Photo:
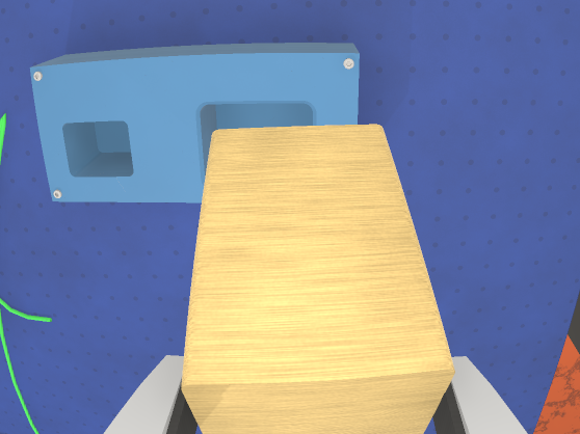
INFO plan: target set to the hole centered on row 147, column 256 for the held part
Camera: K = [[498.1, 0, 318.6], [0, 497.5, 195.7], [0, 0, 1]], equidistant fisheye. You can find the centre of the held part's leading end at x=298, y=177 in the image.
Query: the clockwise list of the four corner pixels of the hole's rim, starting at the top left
x=198, y=105, x=312, y=104, x=312, y=188, x=205, y=188
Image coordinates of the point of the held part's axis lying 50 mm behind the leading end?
x=307, y=293
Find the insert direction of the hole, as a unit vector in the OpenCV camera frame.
[0.00, -0.41, 0.91]
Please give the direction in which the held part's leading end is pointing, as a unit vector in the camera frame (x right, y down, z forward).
[-0.08, -0.66, 0.74]
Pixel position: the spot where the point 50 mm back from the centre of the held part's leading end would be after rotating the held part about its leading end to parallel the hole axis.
x=291, y=251
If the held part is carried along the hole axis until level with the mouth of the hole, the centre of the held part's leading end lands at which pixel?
x=305, y=108
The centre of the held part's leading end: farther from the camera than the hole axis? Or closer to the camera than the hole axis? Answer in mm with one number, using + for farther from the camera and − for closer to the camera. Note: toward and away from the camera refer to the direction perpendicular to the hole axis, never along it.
-27.9
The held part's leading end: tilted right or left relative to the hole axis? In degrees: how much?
left, 9°
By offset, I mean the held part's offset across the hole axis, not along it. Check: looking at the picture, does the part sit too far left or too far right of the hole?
Too far right
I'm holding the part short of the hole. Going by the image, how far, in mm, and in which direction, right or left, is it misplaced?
20.4 mm, right
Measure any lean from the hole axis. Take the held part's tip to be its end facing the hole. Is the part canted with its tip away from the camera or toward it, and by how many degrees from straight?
Tip toward the camera, 16°
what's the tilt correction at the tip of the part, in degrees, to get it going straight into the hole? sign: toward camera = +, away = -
-16°
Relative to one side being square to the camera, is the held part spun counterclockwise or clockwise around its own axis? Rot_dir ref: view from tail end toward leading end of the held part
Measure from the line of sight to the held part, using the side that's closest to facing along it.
clockwise
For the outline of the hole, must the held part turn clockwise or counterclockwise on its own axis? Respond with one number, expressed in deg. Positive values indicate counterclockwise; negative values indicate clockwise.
0
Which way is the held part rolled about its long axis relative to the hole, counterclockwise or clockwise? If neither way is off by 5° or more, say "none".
none
